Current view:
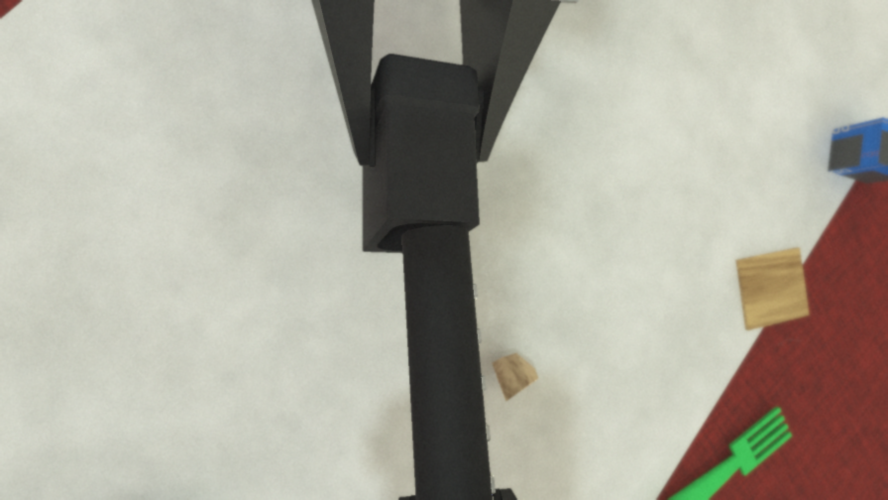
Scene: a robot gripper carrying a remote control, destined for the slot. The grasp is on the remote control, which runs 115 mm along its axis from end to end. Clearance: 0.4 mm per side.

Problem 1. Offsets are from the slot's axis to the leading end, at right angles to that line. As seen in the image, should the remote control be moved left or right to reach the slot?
Left
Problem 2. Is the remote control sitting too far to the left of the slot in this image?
No
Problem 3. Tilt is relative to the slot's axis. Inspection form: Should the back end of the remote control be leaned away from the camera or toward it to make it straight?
The back end should be leaned 3° away from the camera.
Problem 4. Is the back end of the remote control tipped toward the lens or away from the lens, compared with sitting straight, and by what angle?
Toward the lens, 3°
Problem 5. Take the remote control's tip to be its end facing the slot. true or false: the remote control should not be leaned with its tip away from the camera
true
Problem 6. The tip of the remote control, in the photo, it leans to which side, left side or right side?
left
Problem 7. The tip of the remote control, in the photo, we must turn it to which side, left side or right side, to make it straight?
right
